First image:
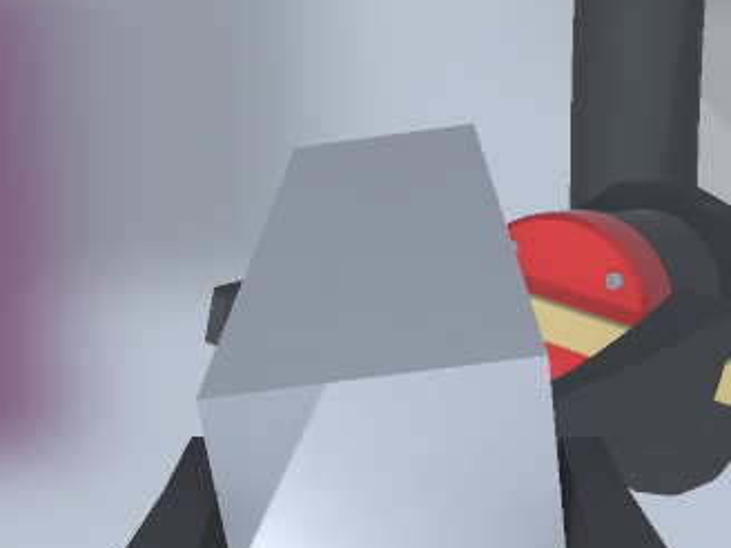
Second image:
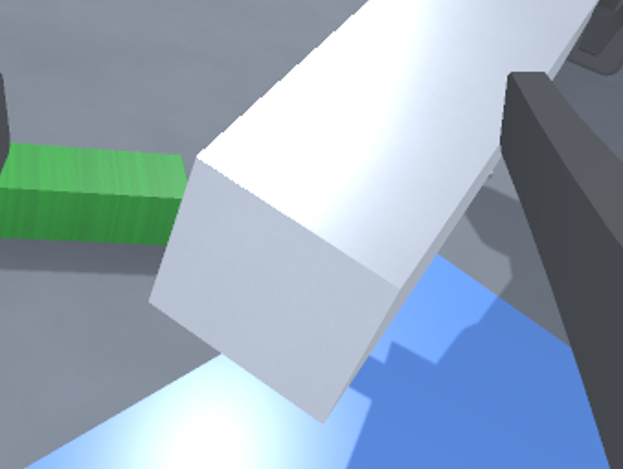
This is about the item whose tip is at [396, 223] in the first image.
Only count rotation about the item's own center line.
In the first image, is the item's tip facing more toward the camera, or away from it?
away
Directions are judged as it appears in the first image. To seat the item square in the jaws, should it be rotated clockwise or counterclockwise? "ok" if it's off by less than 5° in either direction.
clockwise
